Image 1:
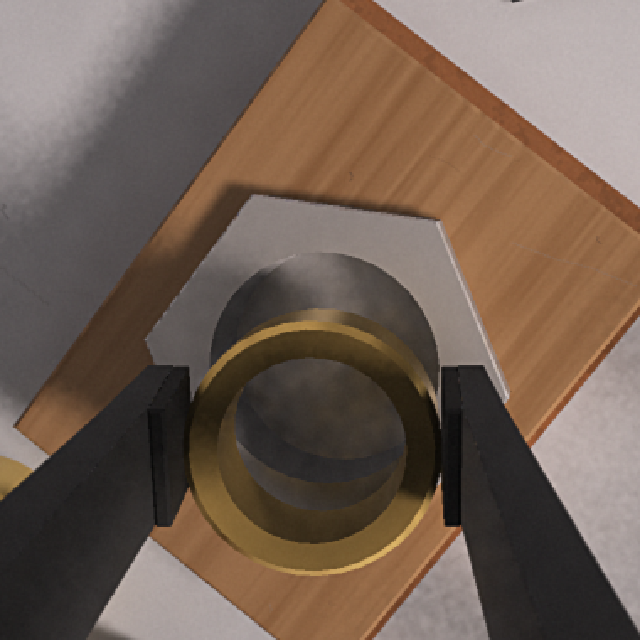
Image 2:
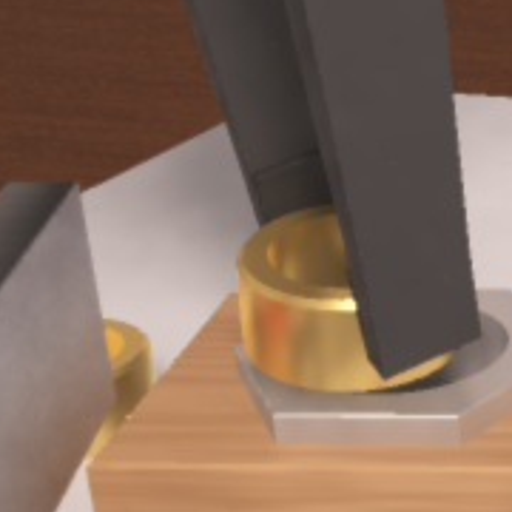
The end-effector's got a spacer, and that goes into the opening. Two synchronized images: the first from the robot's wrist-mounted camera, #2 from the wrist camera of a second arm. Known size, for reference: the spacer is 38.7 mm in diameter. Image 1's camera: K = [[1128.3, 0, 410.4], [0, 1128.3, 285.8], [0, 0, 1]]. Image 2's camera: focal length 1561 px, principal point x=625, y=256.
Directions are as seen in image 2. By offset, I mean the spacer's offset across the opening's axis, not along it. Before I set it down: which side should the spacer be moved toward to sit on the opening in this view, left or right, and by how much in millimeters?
Right, 7.7 millimeters
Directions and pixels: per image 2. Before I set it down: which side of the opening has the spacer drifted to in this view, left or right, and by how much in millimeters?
Left, 7.7 millimeters
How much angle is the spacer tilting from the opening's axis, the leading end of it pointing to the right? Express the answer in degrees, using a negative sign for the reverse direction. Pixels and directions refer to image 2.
-3
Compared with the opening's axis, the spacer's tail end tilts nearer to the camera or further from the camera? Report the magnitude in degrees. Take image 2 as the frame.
7 degrees nearer
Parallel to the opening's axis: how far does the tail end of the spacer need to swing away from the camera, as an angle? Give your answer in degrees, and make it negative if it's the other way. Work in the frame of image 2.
7
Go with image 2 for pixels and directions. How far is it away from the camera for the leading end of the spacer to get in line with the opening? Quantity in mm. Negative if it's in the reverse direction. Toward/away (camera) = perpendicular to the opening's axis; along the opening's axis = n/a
3.8
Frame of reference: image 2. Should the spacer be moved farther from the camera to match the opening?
Yes
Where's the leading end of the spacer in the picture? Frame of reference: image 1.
x=320, y=426
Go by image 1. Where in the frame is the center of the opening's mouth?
x=322, y=368
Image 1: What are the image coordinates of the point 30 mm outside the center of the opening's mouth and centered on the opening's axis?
x=279, y=405
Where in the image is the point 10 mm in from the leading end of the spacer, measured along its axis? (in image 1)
x=315, y=441
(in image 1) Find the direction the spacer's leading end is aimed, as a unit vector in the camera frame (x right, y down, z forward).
[0.00, -0.10, 1.00]
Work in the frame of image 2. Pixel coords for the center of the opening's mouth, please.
x=401, y=345
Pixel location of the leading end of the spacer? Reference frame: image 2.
x=355, y=332
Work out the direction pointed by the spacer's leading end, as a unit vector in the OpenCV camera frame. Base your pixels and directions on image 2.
[-0.03, 0.89, 0.46]
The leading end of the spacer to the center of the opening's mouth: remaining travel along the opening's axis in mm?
5.3 mm
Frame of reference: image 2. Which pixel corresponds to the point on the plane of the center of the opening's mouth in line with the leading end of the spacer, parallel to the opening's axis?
x=358, y=359
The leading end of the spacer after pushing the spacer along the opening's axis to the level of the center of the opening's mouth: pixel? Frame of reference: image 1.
x=327, y=419
